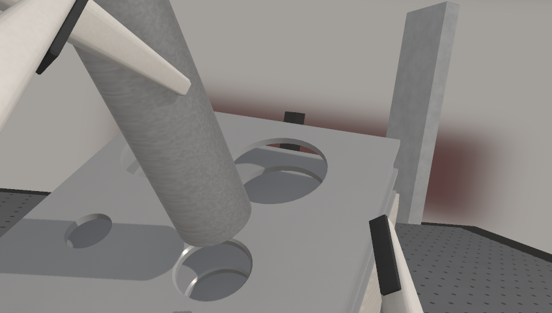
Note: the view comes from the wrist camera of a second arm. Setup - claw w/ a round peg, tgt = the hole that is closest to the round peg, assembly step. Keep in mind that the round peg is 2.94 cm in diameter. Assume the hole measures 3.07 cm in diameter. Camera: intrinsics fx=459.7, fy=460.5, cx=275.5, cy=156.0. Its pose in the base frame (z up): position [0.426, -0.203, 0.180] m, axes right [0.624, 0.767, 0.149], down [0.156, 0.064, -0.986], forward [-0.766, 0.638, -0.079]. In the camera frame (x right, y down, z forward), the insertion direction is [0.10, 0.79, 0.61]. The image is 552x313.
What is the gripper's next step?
Swing the round peg's back end 9° to the right and 3° nearer to the camera, pivoting on its tip. Shift the round peg 6.0 mm to the left and 3.8 mm nearer to the camera. Then slide it straight in.
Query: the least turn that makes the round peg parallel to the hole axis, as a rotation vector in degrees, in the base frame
[-6, 5, 5]
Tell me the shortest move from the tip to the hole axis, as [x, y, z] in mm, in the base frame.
[0.7, -5.9, -4.0]
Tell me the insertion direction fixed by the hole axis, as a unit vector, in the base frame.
[-0.28, 0.51, -0.81]
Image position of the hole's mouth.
x=212, y=266
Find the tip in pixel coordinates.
x=216, y=220
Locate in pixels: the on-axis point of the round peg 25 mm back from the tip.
x=193, y=171
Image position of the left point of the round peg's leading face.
x=185, y=233
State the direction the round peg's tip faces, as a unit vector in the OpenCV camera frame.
[0.25, 0.77, 0.58]
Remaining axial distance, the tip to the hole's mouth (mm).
20.4 mm
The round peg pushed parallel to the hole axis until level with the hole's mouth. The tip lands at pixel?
x=225, y=255
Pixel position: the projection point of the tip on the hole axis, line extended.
x=202, y=232
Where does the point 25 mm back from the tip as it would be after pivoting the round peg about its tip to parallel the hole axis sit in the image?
x=203, y=170
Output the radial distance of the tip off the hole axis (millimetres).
7.1 mm
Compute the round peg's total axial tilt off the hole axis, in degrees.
9°
